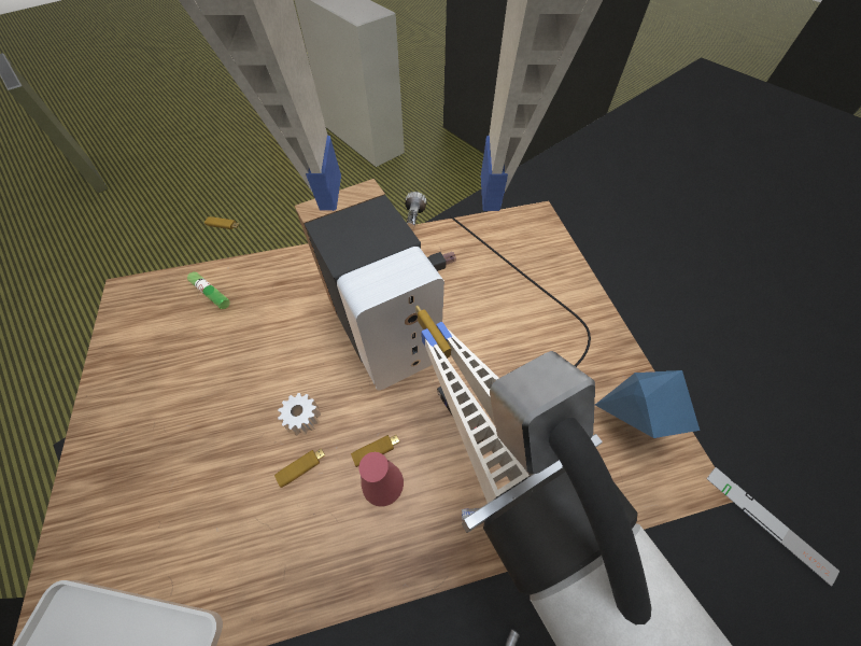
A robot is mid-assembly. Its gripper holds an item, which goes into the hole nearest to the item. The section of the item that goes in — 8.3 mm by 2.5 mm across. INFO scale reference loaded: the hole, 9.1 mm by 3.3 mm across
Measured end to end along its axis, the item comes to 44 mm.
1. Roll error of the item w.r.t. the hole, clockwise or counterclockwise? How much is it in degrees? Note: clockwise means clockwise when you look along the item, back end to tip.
Unclear from this view: probably between 10.0° clockwise and 33.0° counterclockwise. A closer look or another angle would help.
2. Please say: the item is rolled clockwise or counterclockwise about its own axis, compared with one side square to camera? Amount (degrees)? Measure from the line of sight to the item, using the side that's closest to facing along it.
Hard to tell from this view: somewhere between 35.0° clockwise and 7.0° counterclockwise. A closer look or another angle would help.
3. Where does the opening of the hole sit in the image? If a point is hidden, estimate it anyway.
(411, 299)
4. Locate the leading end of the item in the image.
(416, 308)
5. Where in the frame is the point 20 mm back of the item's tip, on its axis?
(430, 328)
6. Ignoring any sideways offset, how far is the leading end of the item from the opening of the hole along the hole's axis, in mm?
9 mm
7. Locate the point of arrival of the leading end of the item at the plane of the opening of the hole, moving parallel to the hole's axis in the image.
(411, 299)
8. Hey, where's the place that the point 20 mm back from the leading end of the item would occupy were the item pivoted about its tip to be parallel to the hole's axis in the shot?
(429, 328)
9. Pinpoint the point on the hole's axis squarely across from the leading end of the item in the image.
(417, 308)
